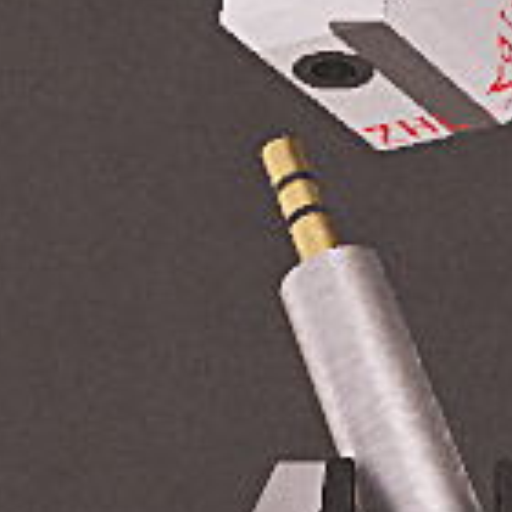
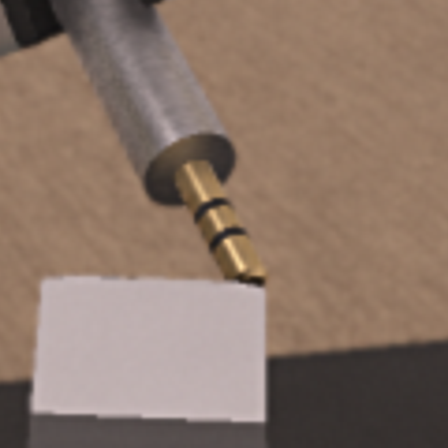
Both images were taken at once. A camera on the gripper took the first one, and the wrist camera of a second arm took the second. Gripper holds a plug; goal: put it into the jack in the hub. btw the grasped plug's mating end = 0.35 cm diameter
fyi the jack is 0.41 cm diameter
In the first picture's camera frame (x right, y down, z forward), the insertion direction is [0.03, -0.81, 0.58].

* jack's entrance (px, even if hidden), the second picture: (177, 326)
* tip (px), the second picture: (251, 286)
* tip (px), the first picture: (278, 144)
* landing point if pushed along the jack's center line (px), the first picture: (282, 90)
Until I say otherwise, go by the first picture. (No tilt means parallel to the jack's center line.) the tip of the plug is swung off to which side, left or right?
left
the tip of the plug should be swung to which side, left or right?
right
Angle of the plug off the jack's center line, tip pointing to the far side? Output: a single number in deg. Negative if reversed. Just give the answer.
9
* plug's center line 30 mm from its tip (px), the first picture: (394, 444)
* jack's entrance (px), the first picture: (333, 70)
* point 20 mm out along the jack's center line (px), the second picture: (182, 138)
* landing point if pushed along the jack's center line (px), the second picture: (252, 339)
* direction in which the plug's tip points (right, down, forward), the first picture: [-0.34, -0.68, 0.65]
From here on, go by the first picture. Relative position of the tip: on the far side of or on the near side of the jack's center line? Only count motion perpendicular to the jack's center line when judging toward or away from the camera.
far side
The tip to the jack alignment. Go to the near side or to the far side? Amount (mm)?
near side, 4.3 mm
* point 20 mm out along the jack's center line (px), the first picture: (324, 286)
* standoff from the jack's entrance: 5.3 mm
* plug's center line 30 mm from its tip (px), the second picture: (127, 52)
